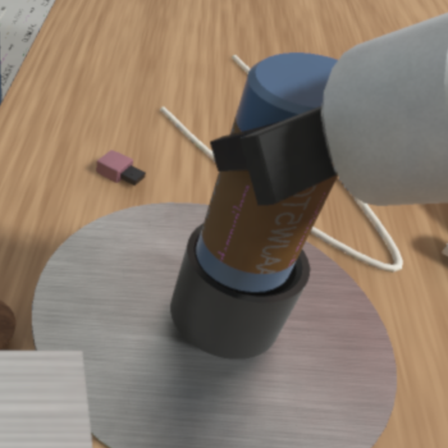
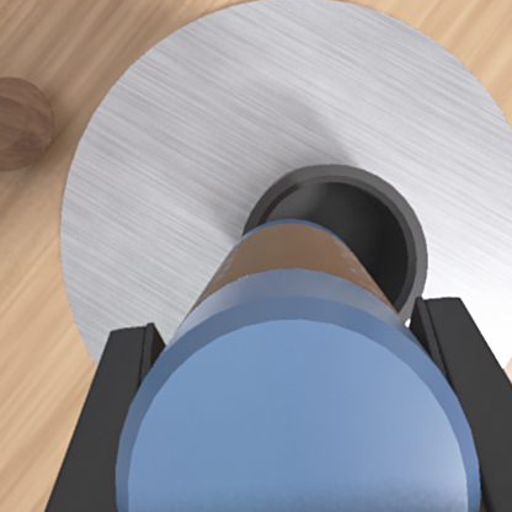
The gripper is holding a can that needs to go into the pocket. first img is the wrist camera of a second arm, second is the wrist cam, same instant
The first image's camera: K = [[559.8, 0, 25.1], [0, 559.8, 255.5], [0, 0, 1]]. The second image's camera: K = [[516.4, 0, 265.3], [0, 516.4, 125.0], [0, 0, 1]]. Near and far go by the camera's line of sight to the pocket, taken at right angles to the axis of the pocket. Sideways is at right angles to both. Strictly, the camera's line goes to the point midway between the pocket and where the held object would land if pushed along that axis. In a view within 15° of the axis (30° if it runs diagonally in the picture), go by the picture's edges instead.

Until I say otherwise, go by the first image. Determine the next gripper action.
Shift the can 14 mm farther from the camera. Then guide it straight in.
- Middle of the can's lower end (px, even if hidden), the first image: (241, 259)
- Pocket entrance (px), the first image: (247, 256)
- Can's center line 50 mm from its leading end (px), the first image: (277, 168)
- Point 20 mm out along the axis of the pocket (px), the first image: (260, 225)
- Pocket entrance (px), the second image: (333, 258)
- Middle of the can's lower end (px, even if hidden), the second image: (290, 291)
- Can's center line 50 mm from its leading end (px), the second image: (292, 361)
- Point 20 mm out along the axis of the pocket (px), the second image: (340, 272)
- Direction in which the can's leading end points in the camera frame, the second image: [0.04, 0.08, 1.00]
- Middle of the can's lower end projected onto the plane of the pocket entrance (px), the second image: (290, 283)
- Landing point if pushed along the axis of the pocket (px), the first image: (235, 275)
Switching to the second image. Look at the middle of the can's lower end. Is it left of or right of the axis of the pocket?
Left
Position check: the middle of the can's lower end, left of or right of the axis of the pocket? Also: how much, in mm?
Left, 13 mm
